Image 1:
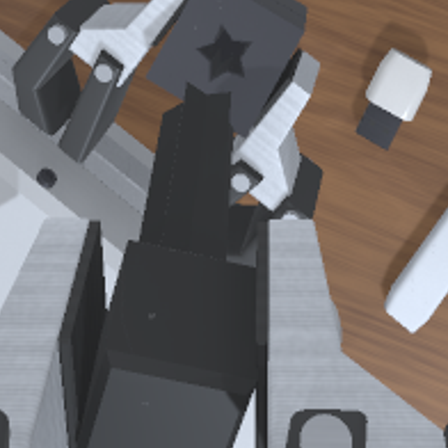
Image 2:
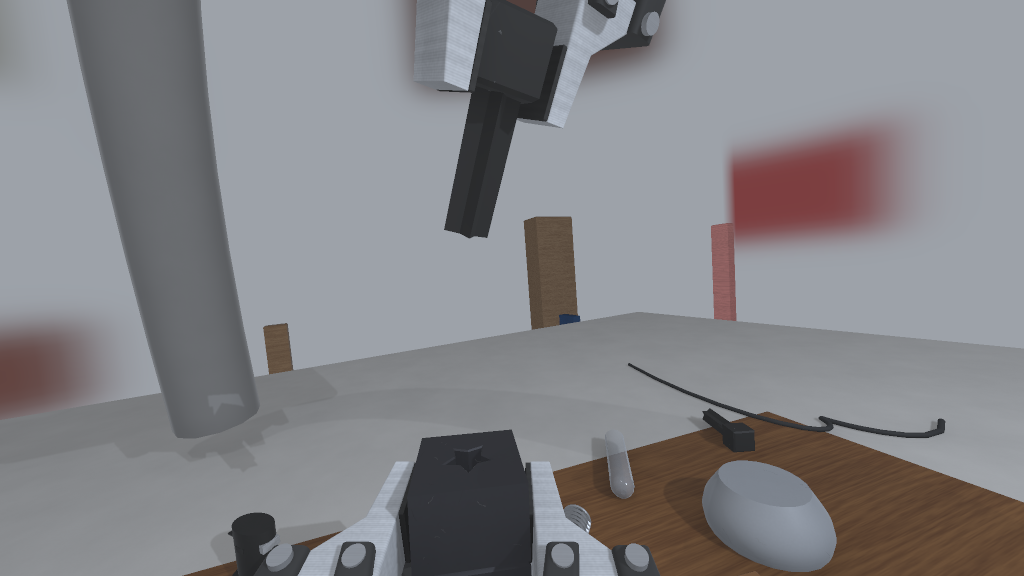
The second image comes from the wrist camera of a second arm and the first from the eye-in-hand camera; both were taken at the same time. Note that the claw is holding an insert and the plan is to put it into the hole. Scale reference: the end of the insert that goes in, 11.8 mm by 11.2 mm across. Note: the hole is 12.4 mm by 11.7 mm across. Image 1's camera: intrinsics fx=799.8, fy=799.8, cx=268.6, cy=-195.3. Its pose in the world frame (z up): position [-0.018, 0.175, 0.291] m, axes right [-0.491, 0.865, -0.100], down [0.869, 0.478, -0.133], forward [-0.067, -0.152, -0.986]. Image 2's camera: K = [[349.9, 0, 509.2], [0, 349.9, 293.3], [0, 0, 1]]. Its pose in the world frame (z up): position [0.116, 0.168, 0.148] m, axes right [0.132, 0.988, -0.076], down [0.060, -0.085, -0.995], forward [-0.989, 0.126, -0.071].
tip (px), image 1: (201, 111)
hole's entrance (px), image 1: (224, 54)
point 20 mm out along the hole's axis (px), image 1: (213, 73)
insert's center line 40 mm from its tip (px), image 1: (172, 348)
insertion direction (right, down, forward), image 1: [0.06, 0.12, 0.99]
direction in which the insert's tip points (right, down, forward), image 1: [0.00, -0.30, 0.95]
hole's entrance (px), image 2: (468, 457)
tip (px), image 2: (464, 232)
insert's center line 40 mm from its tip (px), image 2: (502, 62)
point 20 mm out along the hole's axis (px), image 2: (464, 384)
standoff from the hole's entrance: 60.1 mm
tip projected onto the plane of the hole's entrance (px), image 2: (474, 449)
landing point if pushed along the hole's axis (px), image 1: (239, 44)
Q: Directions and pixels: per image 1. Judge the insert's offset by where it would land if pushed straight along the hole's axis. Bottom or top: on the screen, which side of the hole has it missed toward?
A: top
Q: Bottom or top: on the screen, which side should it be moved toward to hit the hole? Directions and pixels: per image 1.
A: bottom
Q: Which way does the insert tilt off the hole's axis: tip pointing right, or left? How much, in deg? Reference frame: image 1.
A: left, 3°
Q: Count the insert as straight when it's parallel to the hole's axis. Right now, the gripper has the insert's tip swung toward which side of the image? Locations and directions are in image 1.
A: Left
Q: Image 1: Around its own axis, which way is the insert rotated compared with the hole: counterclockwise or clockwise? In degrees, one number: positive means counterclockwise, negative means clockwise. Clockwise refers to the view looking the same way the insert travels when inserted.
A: 13
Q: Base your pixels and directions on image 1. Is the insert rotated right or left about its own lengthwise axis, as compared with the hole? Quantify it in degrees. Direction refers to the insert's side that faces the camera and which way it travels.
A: left, 13°
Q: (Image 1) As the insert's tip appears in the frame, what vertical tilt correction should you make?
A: Tip tilted down
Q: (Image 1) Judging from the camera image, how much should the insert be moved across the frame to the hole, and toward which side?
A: 3.4 mm toward the left
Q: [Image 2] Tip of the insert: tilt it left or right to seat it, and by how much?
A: Right by 15°
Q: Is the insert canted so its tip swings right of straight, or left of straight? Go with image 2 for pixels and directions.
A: Left
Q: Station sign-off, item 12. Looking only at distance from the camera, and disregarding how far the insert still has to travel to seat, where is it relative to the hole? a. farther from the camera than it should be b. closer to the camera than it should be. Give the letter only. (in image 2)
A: a
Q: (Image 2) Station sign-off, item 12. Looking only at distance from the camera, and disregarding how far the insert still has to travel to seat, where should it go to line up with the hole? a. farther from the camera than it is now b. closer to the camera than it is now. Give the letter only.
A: b
